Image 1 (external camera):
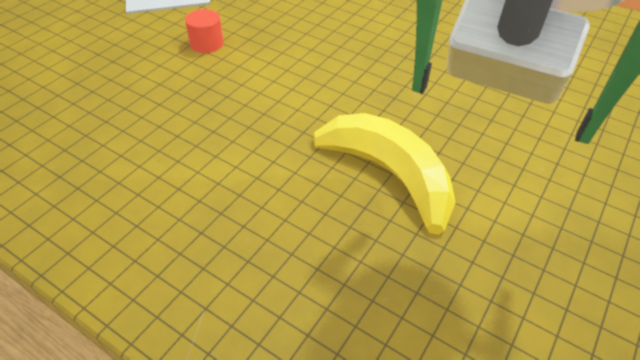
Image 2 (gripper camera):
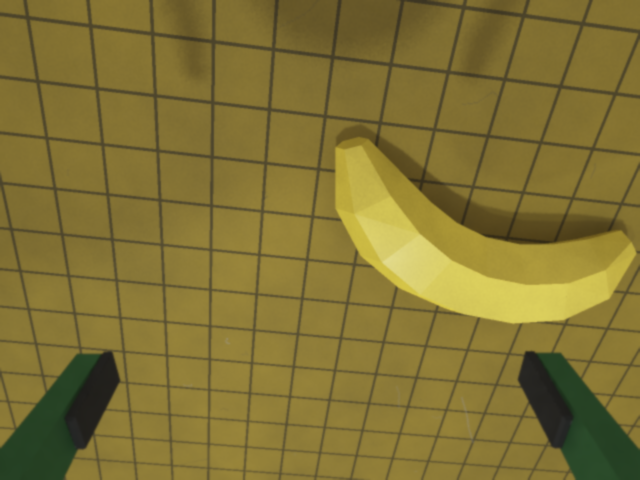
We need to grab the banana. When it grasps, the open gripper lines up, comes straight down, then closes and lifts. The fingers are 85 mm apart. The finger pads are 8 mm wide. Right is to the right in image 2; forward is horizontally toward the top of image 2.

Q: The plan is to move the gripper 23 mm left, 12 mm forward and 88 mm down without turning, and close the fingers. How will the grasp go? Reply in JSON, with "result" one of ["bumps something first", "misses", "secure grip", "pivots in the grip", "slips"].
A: {"result": "bumps something first"}
